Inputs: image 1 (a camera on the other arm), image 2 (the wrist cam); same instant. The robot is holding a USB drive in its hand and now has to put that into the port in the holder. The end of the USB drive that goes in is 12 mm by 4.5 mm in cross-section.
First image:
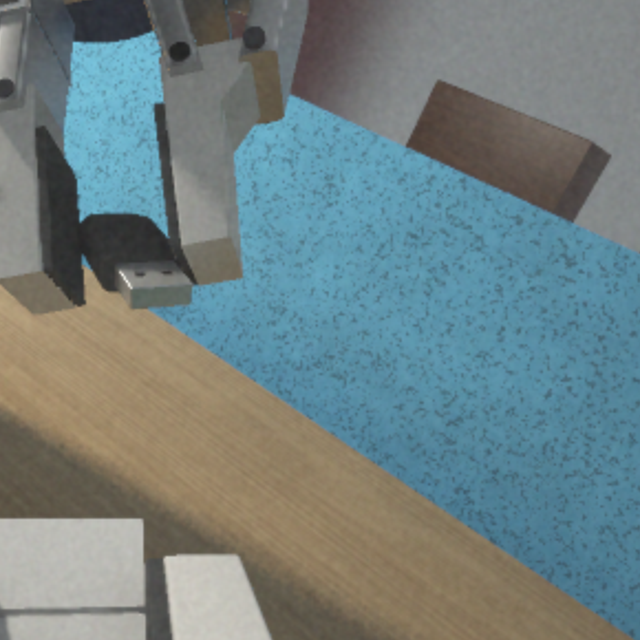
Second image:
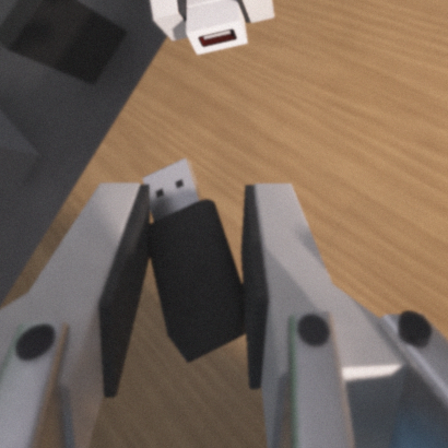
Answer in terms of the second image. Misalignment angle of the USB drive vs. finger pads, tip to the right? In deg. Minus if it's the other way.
-21
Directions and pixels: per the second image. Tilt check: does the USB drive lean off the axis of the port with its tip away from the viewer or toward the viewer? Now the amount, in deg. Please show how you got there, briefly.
If it were straight, the USB drive would be seen about 64° from end-on
It's seen about 69° from end-on
Its back end leans 69 - 64 = 5° away from the viewer, so its tip points toward the viewer
Final answer: Toward, 5°
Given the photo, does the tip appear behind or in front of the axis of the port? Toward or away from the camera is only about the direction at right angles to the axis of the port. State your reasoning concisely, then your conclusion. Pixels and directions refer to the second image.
The second image: tip at (167, 169), port at (217, 38)
The first image: tip at (161, 296), port at (68, 547)
Let g be the gap along the axis, d the offset away from the second image's camera, and s the offset to the right in the second image
s ≈ -15.6 mm
In the second image it looks 33.4 mm out along the axis: 0.71 g + 0.7 d + 0.06 s = 33.4
In the first image it looks 44.7 mm out along the axis: 0.79 g - 0.57 d - 0.22 s = 44.7
Solving: g = 50.6 mm, d = -2.3 mm
Final answer: In front
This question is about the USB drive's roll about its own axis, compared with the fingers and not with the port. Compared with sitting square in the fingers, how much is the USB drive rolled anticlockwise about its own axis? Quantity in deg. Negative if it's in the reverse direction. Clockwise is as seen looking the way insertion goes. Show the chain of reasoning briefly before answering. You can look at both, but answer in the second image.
Across its tip, its midline runs from (145, 179) to (188, 159)
Square in the fingers, that would run from (143, 177) to (189, 161)
So it's rolled about 17° anticlockwise
Final answer: +17
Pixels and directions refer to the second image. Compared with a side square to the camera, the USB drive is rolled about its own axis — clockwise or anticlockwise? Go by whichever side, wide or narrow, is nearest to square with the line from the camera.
Anticlockwise
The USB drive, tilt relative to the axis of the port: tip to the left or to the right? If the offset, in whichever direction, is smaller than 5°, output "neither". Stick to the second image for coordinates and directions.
Left
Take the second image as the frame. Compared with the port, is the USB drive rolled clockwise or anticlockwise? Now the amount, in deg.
0°
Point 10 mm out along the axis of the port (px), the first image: (72, 490)
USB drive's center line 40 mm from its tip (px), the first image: (110, 226)
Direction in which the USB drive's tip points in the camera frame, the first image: [0.35, 0.43, -0.83]
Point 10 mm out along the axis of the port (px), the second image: (219, 58)
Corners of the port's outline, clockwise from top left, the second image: (199, 37), (232, 29), (236, 38), (203, 46)
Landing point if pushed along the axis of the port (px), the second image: (173, 33)
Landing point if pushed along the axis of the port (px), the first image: (177, 512)
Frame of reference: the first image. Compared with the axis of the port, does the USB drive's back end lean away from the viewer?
Yes
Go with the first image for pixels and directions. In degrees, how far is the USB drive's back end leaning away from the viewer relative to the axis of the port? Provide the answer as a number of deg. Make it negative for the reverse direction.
+10
